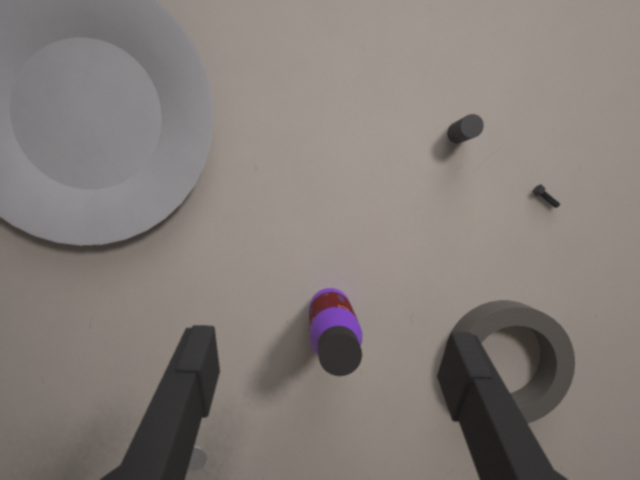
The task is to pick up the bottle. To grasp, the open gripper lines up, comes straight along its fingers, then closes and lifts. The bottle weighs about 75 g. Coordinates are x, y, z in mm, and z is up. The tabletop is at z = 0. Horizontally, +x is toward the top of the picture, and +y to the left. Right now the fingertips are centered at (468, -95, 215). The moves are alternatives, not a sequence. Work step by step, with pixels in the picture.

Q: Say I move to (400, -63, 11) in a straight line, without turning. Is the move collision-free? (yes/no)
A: Path of the gripper's tip: (331, 352) to (279, 335)
Height above the table: 215 mm to 11 mm
After 112 mm, a finger hits the bottle at (360, 353).
Answer: no

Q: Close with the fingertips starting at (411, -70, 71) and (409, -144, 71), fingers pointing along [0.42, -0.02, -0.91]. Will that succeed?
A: Open fingertips: (283, 349) and (384, 351)
Their height above the table: 71 mm
Way in: clear.
The fingers overlap it by 26 mm from their tips.
Width at the pads: 36 mm
Once gripped, the pads press on it about 25° from head-on.
Weight: about 75 g
Center of mass: (333, 325)
The pads can hold that.
Answer: Yes.

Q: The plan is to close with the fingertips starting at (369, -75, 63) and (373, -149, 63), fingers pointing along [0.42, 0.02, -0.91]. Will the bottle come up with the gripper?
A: Open fingertips: (290, 399) and (387, 392)
Their height above the table: 63 mm
Way in: clear.
Between the pads: nothing. They close 27 mm to the side of it.
Answer: No.

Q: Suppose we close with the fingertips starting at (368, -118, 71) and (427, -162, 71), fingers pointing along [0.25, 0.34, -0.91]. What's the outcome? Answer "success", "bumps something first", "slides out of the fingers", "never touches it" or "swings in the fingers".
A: Open fingertips: (348, 405) and (408, 326)
Their height above the table: 71 mm
Way in: clear.
Between the pads: nothing. They close 16 mm to the side of it.
Answer: never touches it

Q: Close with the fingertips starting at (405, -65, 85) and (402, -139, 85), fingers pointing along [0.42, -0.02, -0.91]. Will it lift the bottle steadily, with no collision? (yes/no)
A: Open fingertips: (274, 367) and (381, 369)
Their height above the table: 85 mm
Way in: clear.
The fingers overlap it by 9 mm from their tips.
They only catch its edge, so the first finger pushes it aside.
Answer: no
